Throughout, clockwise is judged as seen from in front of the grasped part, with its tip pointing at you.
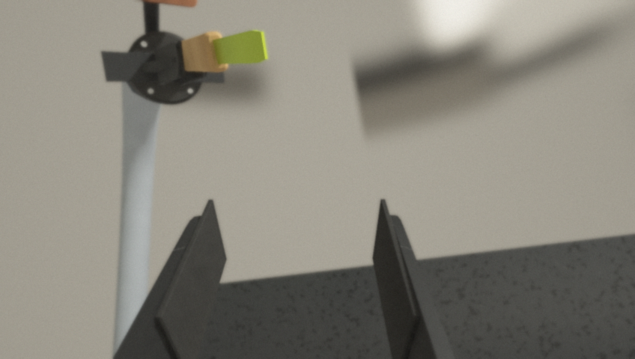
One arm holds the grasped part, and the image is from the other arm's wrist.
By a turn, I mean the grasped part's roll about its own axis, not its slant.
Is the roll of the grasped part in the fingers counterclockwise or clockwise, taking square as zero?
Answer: Counterclockwise
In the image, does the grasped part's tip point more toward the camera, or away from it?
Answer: Toward
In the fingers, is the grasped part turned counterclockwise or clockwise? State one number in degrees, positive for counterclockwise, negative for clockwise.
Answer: 9
